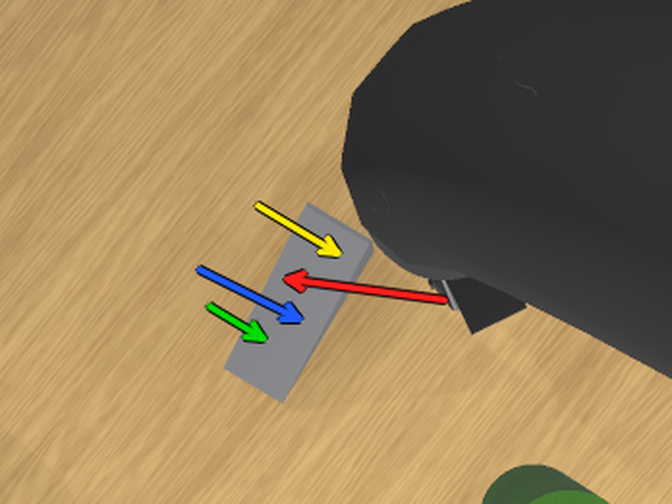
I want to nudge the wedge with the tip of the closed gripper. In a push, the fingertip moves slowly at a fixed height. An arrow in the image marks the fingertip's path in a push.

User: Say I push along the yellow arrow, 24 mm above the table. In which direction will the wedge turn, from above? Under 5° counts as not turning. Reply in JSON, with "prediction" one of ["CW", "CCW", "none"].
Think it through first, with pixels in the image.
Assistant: The push goes from (258, 205) to (337, 253).
In the image, it goes mostly right.
The center of mass is at (310, 284).
The push's line passes above the center of mass.
Pushing right, above the center of mass, turns it clockwise.
Answer: {"prediction": "CW"}
